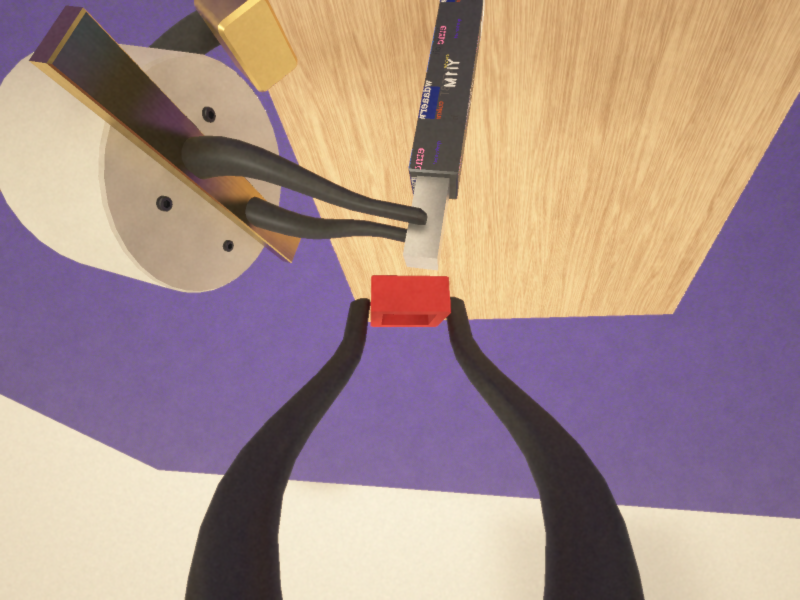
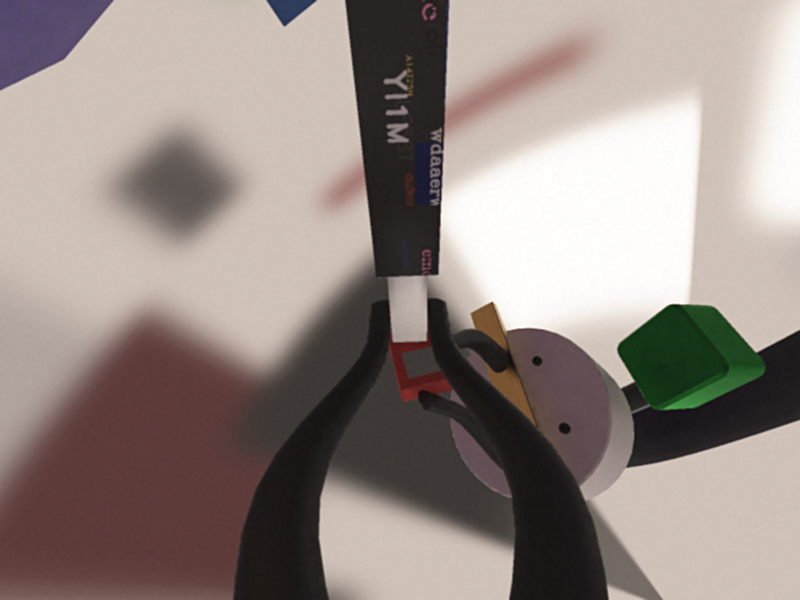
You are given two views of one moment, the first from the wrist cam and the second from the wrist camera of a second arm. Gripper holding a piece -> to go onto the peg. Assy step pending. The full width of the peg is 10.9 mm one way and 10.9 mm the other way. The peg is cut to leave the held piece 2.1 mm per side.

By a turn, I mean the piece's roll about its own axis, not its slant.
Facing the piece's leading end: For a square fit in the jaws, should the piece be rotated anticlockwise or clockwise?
clockwise
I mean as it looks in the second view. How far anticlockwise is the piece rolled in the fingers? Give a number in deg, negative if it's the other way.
6
